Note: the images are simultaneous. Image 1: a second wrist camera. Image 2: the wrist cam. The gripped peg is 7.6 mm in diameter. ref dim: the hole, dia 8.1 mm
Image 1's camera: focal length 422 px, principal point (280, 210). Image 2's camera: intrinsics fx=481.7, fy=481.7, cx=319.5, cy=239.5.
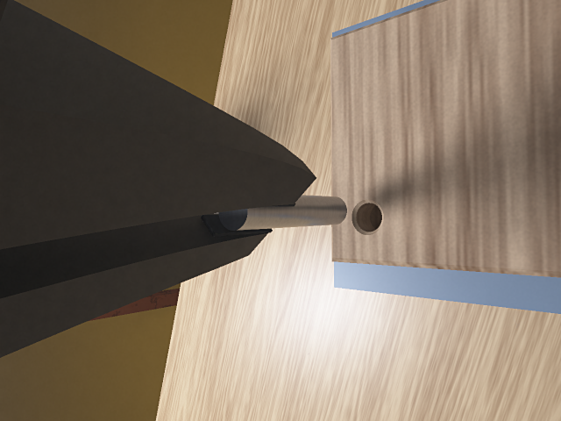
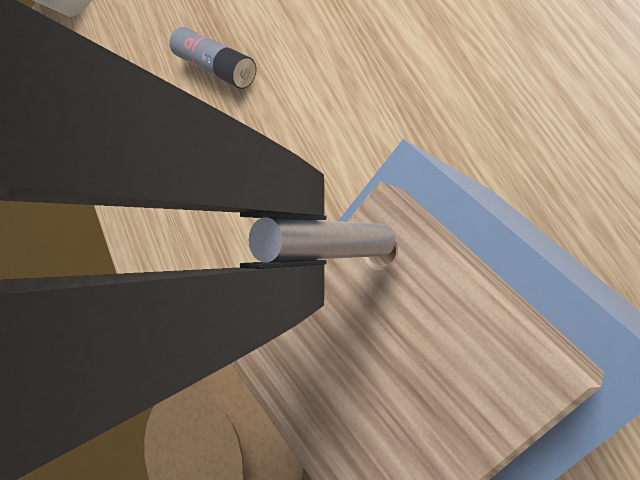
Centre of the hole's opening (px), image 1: (367, 217)
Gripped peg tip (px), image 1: (334, 210)
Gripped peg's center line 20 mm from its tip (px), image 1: (291, 210)
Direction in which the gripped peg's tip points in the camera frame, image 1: [0.59, 0.00, 0.81]
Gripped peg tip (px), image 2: (380, 239)
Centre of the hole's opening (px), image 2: (379, 250)
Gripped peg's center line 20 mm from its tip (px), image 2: (332, 239)
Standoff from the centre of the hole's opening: 9 mm
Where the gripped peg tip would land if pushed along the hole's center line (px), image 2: (396, 241)
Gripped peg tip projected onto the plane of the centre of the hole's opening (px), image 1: (352, 211)
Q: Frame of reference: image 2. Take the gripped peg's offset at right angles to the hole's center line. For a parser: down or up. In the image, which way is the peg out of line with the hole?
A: up
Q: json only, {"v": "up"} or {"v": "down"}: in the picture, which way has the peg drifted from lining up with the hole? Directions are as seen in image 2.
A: {"v": "up"}
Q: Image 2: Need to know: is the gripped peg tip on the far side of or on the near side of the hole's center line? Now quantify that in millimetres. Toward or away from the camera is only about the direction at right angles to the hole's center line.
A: 4 mm to the near side
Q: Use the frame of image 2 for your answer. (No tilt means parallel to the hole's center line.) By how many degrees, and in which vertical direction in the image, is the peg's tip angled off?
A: 3.0° up
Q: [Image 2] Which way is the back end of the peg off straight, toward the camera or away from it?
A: Away from the camera, by 3.8°.
